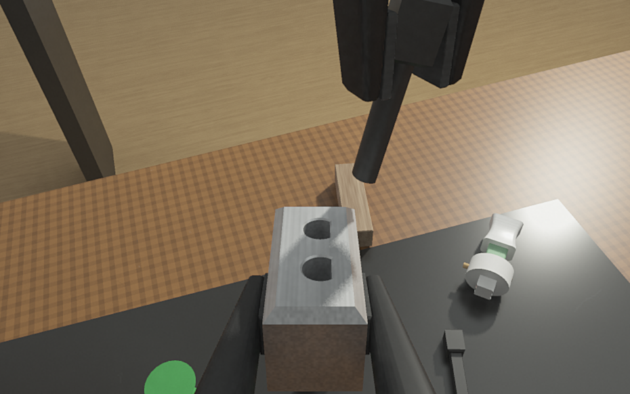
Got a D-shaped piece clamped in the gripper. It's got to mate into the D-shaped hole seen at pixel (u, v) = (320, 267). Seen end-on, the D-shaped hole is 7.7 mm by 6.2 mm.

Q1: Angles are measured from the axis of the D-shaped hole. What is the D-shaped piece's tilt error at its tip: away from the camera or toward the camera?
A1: The tip is off by 4° away from the camera.
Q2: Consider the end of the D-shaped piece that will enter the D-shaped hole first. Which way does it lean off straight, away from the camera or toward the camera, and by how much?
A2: Away from the camera, 4°
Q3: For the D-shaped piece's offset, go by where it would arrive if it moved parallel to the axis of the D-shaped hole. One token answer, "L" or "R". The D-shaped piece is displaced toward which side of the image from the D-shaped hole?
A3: R
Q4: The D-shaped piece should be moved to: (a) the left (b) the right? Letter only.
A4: a
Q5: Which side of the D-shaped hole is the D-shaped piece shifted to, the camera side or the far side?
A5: The far side, 29 mm.
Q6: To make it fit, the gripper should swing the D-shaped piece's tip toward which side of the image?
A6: Right
